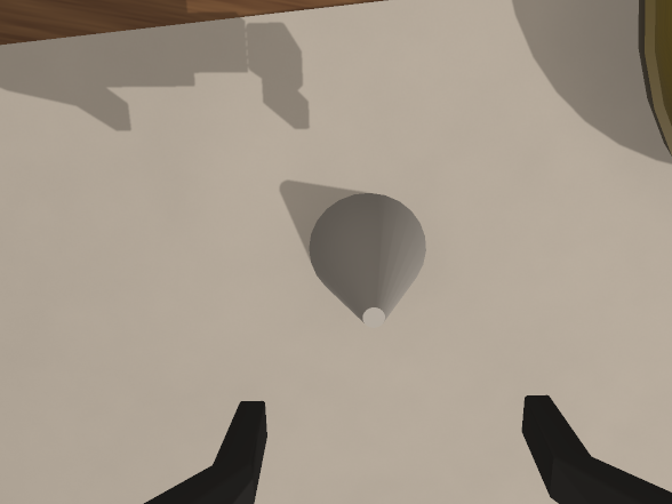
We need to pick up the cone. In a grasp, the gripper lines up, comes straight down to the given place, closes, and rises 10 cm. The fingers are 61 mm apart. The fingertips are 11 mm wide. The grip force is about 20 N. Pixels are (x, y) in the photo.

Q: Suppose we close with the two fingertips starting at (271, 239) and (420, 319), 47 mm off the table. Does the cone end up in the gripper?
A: Yes
